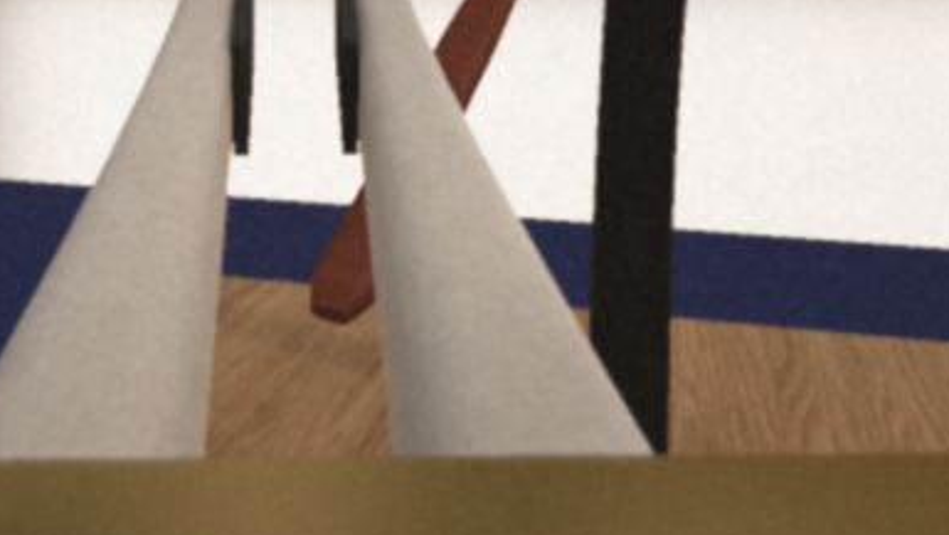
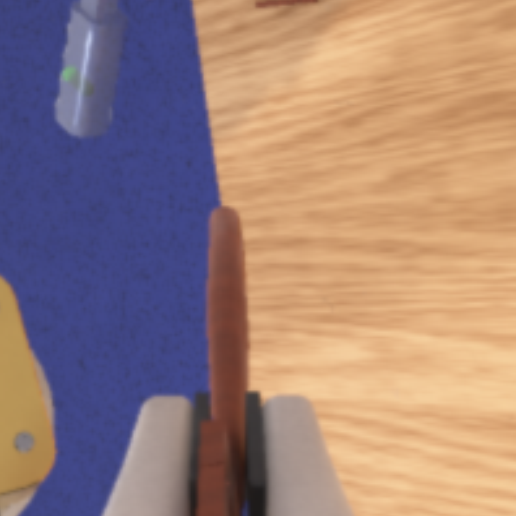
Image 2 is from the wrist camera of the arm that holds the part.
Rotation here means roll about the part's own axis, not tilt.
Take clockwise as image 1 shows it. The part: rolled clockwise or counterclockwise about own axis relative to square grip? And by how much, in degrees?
clockwise, 9 degrees
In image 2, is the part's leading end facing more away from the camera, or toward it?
away
